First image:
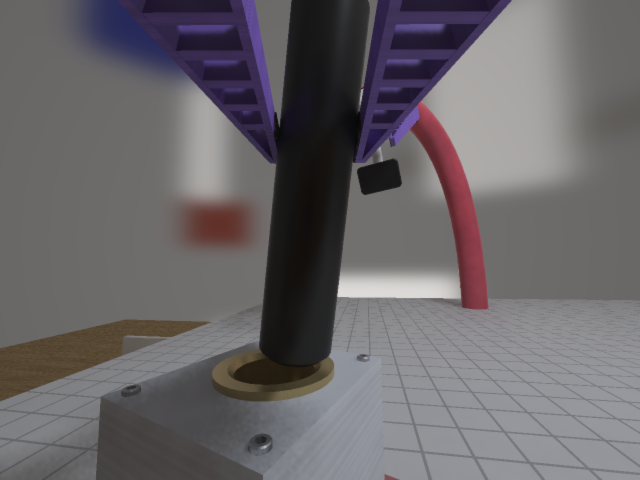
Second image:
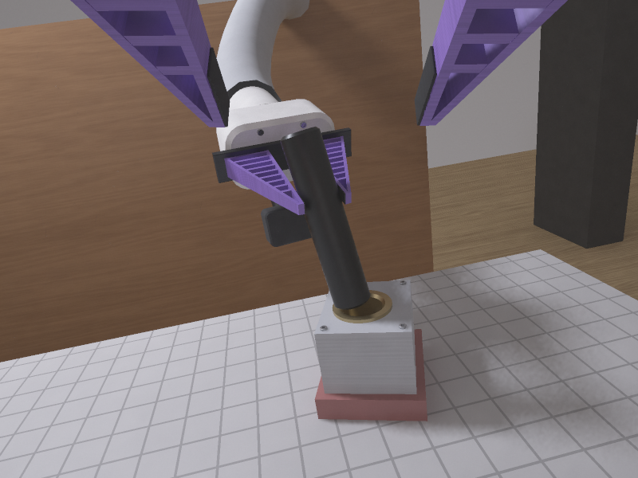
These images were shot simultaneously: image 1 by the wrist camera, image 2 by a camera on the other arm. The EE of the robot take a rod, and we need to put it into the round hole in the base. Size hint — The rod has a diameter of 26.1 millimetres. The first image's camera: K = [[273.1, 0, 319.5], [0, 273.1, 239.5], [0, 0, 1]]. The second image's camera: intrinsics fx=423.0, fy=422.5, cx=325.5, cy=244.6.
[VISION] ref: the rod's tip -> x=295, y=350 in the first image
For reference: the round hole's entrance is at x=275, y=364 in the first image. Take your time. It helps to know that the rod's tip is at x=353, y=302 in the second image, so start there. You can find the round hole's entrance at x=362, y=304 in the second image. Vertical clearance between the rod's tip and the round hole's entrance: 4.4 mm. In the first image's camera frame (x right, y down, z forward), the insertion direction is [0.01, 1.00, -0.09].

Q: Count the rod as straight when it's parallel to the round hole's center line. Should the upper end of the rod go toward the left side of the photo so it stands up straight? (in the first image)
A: Yes
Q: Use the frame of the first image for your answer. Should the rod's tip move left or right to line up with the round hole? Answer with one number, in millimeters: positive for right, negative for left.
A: -7.0
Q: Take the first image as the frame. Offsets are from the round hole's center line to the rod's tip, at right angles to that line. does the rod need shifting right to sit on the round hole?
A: no
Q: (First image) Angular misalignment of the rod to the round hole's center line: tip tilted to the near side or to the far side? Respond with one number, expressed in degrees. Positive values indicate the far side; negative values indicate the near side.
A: 10
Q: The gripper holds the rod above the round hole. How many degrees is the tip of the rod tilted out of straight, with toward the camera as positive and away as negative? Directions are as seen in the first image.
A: -10°
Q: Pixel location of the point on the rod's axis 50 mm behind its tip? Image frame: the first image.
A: x=309, y=213
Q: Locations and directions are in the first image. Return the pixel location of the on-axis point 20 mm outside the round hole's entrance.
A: x=275, y=307
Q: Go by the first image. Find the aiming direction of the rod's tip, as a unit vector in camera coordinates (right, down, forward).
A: [-0.11, 0.99, 0.07]
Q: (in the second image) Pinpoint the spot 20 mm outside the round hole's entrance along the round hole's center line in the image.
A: x=358, y=278
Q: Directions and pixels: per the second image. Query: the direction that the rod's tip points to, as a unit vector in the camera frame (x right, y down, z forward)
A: [0.30, 0.92, 0.23]
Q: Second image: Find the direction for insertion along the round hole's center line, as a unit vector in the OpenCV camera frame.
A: [0.14, 0.92, 0.36]
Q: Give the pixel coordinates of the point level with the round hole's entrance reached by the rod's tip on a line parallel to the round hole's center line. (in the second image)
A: x=353, y=307
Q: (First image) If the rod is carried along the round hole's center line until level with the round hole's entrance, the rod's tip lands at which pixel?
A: x=295, y=363
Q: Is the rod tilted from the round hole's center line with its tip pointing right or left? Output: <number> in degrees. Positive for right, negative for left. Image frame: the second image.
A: 10
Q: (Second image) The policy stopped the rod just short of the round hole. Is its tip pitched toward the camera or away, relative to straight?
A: Its tip is pitched toward the camera.
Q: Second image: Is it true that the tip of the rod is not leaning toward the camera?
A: No
